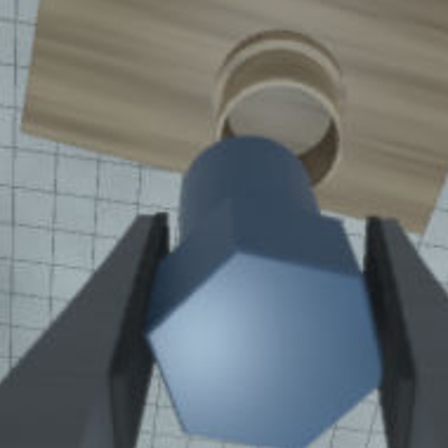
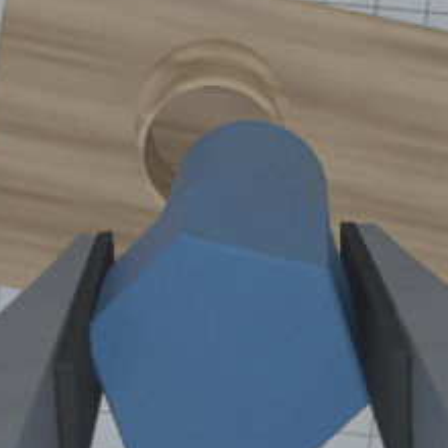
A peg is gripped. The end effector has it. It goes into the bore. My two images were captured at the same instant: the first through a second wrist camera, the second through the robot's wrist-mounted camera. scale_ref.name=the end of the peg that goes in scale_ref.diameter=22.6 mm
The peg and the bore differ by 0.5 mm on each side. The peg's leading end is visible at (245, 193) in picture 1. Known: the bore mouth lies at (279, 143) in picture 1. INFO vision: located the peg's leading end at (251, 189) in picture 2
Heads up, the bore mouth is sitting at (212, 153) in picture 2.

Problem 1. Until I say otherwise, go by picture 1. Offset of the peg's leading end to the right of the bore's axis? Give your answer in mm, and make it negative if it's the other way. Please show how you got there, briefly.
Tip at (245, 193), bore at (279, 143)
Gap along the axis ≈ 24.1 mm
Pushed straight in, it lands at (250, 145)
Its miss has a component of 29.1 px left
Scale that way ≈ 5.0 px/mm
Offset = 29.1 / 5.0 = 5.8 mm
Final answer: -5.8
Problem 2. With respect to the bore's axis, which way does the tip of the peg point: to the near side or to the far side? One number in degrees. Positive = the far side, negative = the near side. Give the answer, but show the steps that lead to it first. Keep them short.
If it were straight, the peg would be seen about 24° from end-on
It's seen about 21° from end-on
Its tail end leans 24 - 21 = 3° to the near side, so its tip points to the far side
Final answer: +3
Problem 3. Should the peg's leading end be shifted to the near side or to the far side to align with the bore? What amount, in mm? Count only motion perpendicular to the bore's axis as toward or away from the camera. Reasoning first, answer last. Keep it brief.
Picture 1: tip at (245, 193), bore at (279, 143)
Picture 2: tip at (251, 189), bore at (212, 153)
Let g be the gap along the axis, d the offset away from picture 1's camera, and s the offset to the right in picture 1
s ≈ -5.8 mm
In picture 1 it looks 8.8 mm out along the axis: 0.35 g + 0.94 d + 0.05 s = 8.8
In picture 2 it looks 5.4 mm out along the axis: 0.25 g - 0.97 d = 5.4
Solving: g = 24.2 mm, d = 0.7 mm
Final answer: 0.7 mm to the near side
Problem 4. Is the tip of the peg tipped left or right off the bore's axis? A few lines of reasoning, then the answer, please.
Tip at (245, 193)
50 mm back along its center line: (267, 343)
If it were straight, that would be at (230, 359)
The difference has a component of 36.2 px right
At about 8.24 px/mm, that's 36.2 / 8.24 = 4.4 mm
Its tail end leans asin(4.4 / 50) = 5° that way, so its tip points left
Final answer: left
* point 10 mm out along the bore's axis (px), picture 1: (279, 161)
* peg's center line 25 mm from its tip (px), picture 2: (241, 255)
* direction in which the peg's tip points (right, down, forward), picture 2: [0.09, -0.24, 0.97]
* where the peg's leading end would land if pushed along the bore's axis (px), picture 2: (246, 148)
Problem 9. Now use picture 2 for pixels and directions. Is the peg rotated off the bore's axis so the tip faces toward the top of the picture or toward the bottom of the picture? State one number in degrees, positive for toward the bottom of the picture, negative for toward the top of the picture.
-3
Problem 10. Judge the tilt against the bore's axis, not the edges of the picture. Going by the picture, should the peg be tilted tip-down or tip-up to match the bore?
tip-down
